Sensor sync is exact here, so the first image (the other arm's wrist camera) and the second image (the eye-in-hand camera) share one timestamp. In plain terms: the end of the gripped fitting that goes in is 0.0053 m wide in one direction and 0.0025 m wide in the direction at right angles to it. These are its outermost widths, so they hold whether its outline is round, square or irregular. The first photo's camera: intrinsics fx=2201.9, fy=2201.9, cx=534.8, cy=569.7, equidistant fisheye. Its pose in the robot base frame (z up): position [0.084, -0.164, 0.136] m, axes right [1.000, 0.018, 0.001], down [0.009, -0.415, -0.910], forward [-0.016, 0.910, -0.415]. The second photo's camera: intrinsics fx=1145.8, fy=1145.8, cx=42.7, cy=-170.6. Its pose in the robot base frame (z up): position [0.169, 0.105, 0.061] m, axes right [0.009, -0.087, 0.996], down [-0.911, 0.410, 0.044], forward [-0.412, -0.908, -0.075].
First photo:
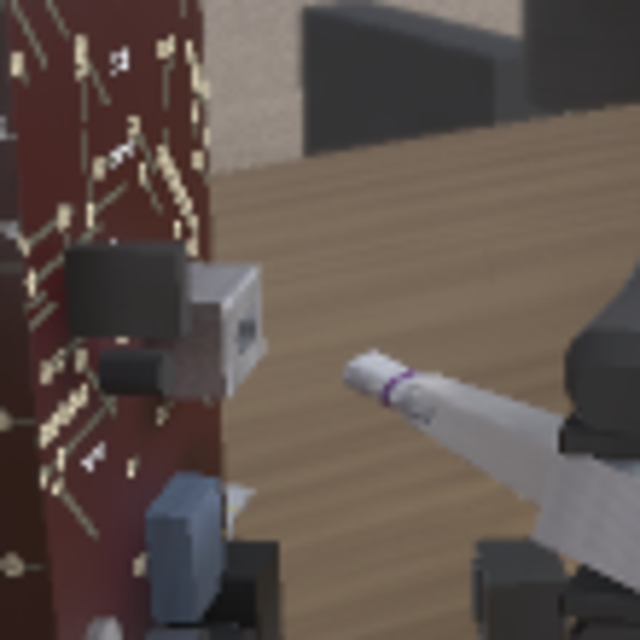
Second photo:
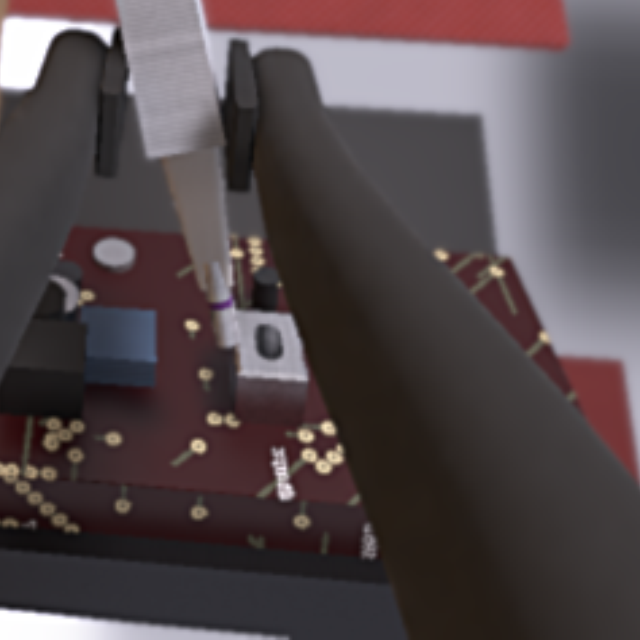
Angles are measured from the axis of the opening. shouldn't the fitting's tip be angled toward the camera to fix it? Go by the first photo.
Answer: yes
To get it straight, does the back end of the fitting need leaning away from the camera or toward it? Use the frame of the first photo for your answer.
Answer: Away from the camera
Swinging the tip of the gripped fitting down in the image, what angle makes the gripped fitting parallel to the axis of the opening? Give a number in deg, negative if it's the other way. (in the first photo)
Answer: +20
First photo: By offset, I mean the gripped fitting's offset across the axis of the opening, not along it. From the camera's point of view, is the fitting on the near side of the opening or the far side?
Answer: The far side.
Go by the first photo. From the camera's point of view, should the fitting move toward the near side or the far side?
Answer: Toward the near side.
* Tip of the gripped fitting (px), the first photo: [359, 369]
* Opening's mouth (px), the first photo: [246, 331]
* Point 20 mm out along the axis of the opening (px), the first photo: [491, 341]
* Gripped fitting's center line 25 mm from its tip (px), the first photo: [612, 489]
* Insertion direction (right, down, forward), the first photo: [-0.99, -0.06, 0.13]
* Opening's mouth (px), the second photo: [268, 341]
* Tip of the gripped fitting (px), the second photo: [227, 338]
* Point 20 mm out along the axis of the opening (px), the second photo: [282, 198]
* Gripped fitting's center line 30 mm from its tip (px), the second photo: [173, 68]
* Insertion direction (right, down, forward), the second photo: [-0.02, 0.95, 0.30]
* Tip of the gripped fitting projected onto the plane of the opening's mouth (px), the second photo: [223, 391]
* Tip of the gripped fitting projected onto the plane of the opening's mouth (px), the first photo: [275, 365]
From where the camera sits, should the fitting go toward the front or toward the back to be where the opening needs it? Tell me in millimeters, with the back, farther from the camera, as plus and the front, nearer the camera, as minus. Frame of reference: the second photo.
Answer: +9.2 mm
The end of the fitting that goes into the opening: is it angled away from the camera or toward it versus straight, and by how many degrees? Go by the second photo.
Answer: Toward the camera, 20°
